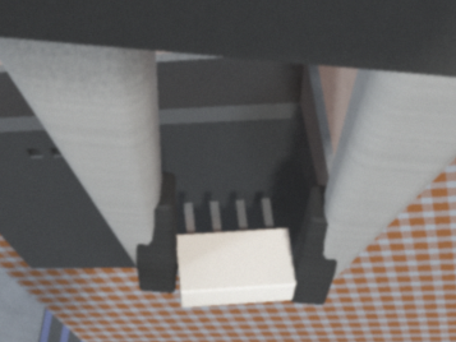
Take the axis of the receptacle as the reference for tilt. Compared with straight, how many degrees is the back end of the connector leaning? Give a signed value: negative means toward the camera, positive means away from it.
-5°
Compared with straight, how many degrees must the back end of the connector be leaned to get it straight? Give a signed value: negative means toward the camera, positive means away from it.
+5°
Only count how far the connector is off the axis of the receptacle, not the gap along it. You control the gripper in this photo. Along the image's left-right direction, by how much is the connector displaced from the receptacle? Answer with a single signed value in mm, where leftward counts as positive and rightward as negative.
-31.7 mm
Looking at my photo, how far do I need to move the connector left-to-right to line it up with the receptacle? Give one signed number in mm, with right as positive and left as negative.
-31.7 mm
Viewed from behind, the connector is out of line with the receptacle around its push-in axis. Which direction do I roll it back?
Counterclockwise
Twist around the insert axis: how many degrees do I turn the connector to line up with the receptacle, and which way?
15°, counterclockwise
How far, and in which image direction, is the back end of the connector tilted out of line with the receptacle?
11° to the right
